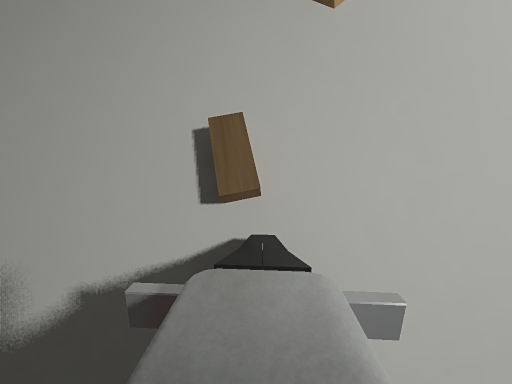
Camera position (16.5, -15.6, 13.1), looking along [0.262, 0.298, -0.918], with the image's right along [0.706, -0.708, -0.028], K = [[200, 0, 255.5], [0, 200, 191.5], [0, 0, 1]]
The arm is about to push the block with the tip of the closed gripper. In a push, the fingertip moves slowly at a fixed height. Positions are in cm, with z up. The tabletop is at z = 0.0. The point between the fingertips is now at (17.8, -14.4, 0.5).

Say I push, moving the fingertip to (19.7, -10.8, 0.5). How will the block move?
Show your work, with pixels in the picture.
The push goes from (262, 246) to (244, 188).
In the picture, it goes mostly up.
The center of mass is at (233, 155).
The push's line passes through the center of mass.
Pushing up, through the center of mass, slides it with almost no turn.
Answer: It slides along with almost no turn.

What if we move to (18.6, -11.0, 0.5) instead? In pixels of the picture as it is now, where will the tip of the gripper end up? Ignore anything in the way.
(234, 200)

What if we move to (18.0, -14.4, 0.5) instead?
(264, 244)

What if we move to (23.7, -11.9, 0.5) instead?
(294, 161)

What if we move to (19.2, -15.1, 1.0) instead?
(288, 236)
